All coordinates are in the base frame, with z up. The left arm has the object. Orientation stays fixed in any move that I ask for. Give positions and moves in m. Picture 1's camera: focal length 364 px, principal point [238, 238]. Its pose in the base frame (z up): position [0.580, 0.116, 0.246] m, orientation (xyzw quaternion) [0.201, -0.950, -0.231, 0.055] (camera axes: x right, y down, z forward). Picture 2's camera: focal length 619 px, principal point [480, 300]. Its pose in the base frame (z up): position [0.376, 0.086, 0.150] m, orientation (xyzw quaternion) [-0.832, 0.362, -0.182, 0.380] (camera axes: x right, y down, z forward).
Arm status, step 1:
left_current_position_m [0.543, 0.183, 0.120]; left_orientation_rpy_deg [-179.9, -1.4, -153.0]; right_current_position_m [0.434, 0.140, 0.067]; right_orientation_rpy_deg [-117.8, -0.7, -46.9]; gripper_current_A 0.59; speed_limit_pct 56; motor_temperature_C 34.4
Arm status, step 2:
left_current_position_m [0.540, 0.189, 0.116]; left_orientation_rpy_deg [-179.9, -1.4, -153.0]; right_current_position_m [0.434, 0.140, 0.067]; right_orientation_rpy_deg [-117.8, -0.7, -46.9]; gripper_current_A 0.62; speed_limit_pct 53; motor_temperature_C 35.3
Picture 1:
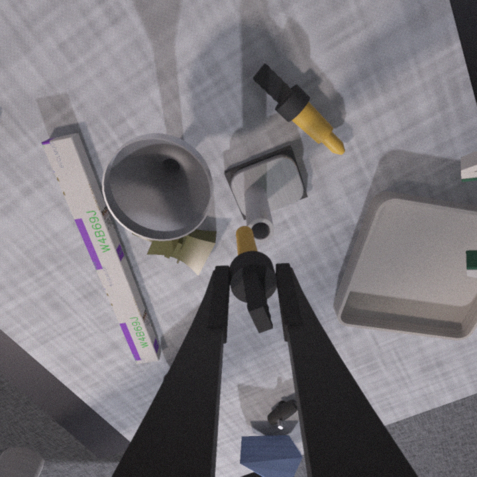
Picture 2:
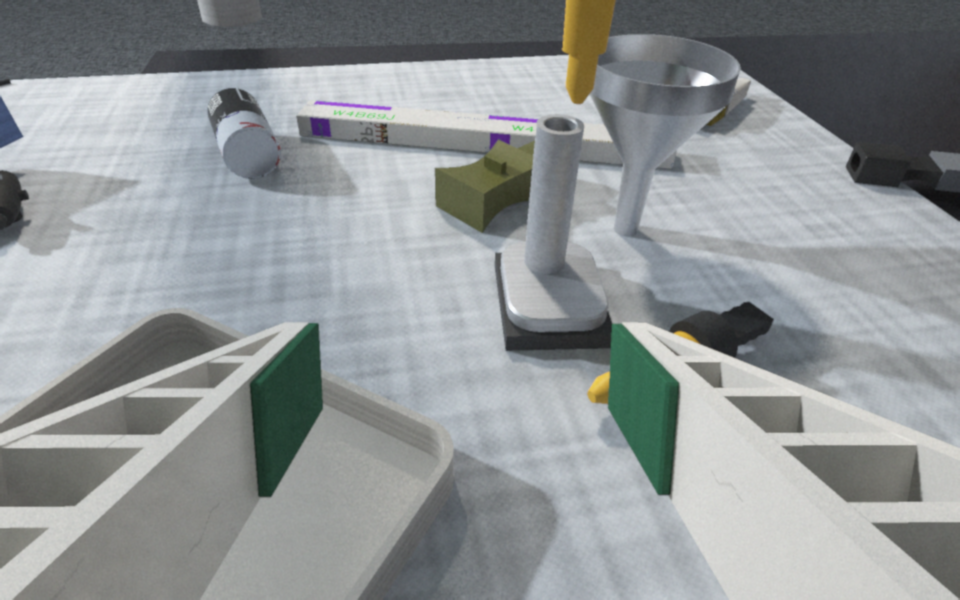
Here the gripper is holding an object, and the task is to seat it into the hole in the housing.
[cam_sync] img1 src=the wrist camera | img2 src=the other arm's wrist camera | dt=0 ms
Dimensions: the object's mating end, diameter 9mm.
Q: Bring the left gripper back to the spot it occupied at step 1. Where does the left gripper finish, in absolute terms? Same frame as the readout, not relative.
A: [0.543, 0.183, 0.120]
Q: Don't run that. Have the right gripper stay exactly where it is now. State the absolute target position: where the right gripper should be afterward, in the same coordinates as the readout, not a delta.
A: [0.434, 0.140, 0.067]
